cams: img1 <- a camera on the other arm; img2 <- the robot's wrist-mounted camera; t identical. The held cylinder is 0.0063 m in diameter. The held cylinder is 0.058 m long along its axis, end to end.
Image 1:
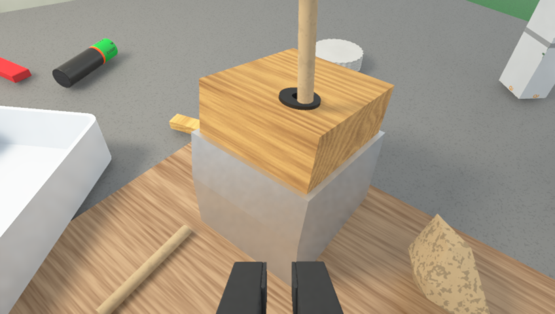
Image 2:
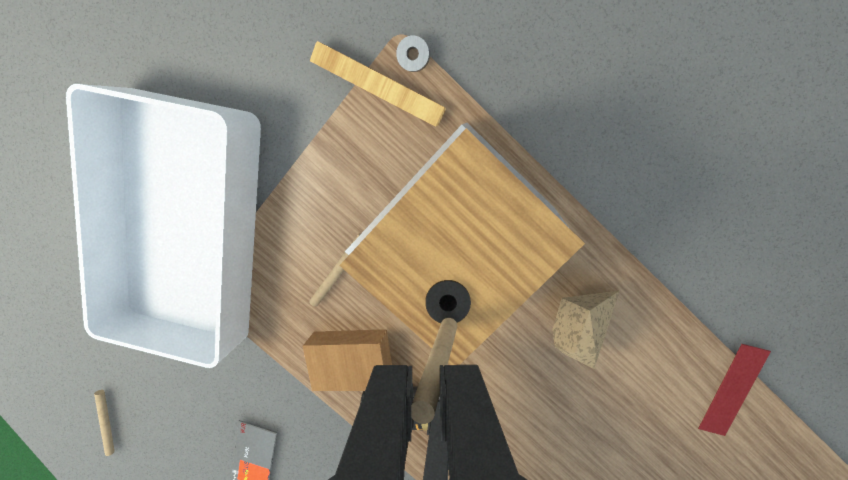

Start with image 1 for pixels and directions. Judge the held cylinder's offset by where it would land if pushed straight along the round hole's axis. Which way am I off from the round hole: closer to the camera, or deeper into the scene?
Closer to the camera.

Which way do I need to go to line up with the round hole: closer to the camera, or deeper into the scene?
Deeper into the scene.

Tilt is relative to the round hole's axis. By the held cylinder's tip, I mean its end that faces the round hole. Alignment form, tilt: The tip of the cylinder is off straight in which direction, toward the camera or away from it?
The tip is off straight by 2° away from the camera.

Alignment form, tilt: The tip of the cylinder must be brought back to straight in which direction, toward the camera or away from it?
The tip must be brought back 2° toward the camera.

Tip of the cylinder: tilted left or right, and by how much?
Right by 8°

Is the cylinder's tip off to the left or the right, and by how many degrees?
The right, 8°
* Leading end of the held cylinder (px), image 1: (305,100)
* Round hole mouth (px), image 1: (300,96)
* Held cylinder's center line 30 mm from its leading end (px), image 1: (307,20)
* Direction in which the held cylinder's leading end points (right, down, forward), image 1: [0.02, 0.80, 0.60]
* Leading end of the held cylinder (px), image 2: (449,325)
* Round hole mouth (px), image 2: (448,303)
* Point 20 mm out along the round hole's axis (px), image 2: (449,322)
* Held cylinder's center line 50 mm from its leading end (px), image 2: (427,395)
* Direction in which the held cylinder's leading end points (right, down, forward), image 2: [0.18, -0.17, 0.97]
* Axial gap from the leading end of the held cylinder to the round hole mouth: 0.0026 m
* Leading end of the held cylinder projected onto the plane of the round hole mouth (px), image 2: (449,323)
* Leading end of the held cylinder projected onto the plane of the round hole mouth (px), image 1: (304,105)

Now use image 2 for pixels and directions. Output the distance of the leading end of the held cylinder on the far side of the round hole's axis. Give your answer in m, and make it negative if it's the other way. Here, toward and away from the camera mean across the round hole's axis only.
0.0082

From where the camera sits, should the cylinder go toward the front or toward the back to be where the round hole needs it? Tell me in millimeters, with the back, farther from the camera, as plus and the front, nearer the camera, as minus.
-8.2 mm
